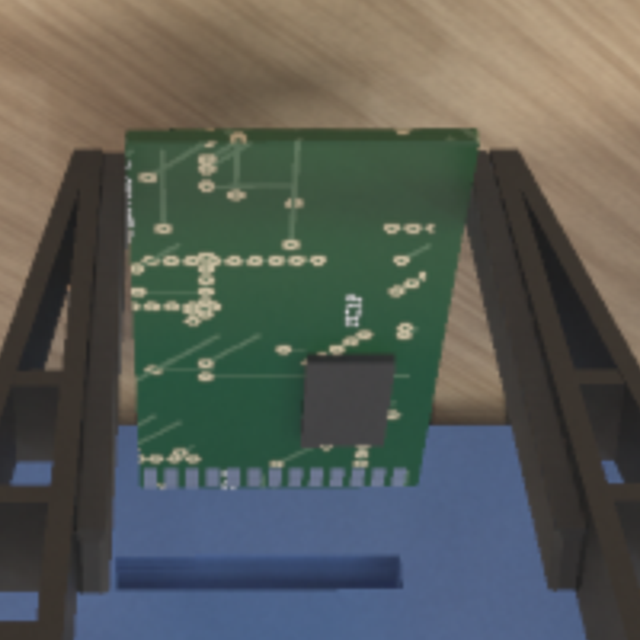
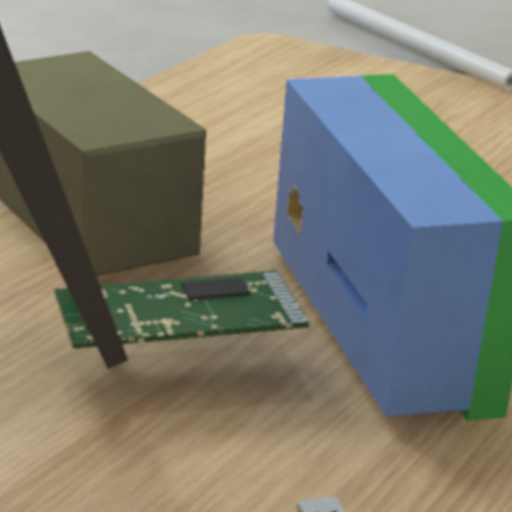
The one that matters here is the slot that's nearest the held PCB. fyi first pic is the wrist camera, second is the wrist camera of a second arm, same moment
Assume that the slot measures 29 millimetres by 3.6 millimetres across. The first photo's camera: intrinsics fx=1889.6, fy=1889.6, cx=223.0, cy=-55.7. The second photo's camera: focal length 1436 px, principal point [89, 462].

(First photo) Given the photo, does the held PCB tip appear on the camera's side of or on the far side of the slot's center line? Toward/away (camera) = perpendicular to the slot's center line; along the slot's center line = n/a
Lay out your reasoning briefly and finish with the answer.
The first photo: tip at [278, 481], slot at [258, 572]
The second photo: tip at [292, 298], slot at [346, 283]
Let g be the gap along the axis, d the offset away from the first photo's camera, and s the offset to the right in the first photo
s ≈ 1.4 mm
In the first photo it looks 8.6 mm out along the axis: 0.41 g + 0.91 d - 0.01 s = 8.6
In the second photo it looks 12.6 mm out along the axis: 0.95 g + 0.18 d + 0.27 s = 12.6
Solving: g = 12.1 mm, d = 4.0 mm
Answer: Far side
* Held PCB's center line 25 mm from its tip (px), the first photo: [288, 344]
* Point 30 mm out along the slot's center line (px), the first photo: [267, 426]
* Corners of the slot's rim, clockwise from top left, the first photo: [114, 556], [400, 555], [403, 589], [113, 590]
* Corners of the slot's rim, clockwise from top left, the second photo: [328, 250], [367, 304], [365, 318], [326, 263]
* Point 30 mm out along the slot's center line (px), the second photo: [222, 292]
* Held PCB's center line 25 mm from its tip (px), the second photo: [189, 307]
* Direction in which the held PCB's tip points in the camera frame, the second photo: [0.99, -0.10, 0.14]
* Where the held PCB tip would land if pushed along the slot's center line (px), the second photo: [342, 294]
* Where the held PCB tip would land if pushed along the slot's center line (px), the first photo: [274, 537]
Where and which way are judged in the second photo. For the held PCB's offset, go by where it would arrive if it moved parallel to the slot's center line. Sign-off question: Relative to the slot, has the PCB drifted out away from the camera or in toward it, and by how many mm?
Out away from the camera, 3.3 mm
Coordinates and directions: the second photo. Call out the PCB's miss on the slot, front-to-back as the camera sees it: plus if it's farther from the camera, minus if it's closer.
+3.3 mm
